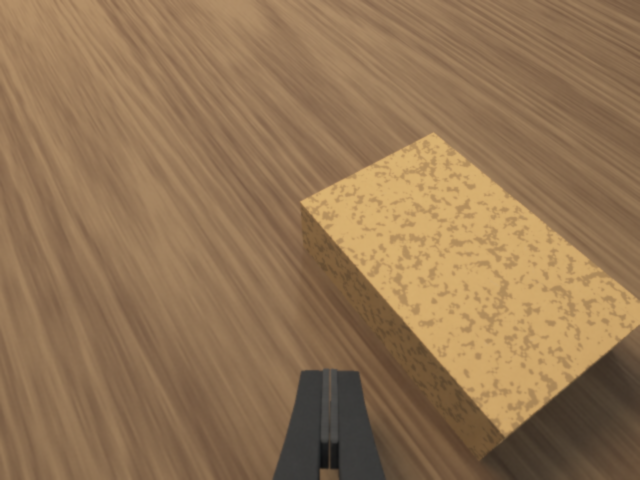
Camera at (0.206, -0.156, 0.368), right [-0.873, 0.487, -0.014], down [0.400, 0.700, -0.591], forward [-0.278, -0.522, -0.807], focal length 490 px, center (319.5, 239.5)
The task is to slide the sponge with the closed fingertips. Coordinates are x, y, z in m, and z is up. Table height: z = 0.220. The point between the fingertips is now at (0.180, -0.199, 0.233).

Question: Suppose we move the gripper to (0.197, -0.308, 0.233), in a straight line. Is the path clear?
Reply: Yes

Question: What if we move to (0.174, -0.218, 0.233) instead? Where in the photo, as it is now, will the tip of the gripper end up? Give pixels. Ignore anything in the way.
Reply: (318, 317)
